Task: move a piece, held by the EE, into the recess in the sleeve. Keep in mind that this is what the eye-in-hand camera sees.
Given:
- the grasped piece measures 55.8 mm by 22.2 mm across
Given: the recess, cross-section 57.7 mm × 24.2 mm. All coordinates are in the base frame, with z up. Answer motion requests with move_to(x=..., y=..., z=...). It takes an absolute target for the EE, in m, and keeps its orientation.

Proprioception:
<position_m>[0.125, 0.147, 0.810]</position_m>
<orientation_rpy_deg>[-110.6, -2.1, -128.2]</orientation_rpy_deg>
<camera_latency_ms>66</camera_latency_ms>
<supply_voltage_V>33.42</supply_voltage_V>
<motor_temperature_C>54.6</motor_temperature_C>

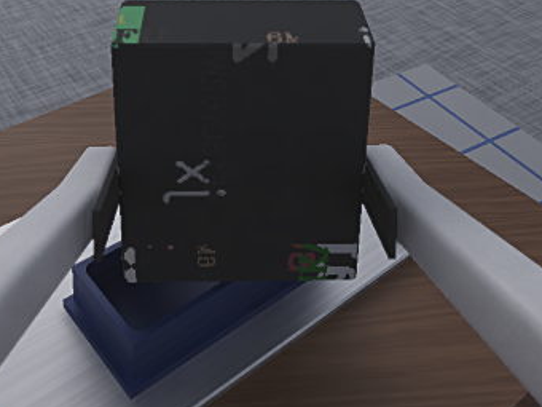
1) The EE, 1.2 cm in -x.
move_to(x=0.113, y=0.147, z=0.810)
